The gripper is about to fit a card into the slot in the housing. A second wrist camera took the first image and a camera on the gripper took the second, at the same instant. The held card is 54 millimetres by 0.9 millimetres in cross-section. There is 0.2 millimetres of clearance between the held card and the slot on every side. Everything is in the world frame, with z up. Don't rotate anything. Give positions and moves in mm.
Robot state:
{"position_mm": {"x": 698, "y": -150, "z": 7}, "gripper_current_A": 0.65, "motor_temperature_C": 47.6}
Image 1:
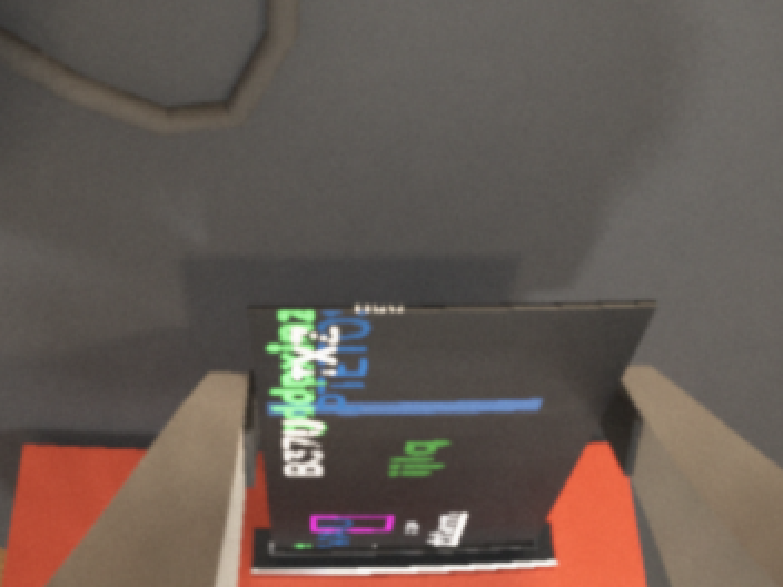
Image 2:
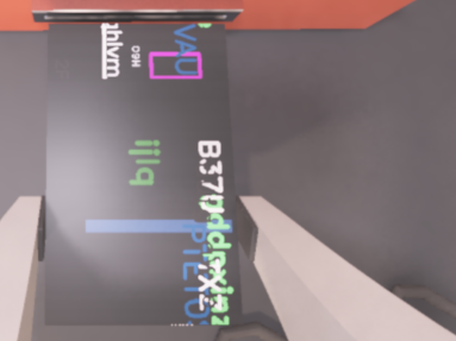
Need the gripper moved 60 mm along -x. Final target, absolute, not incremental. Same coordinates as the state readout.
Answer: {"x": 638, "y": -150, "z": 7}
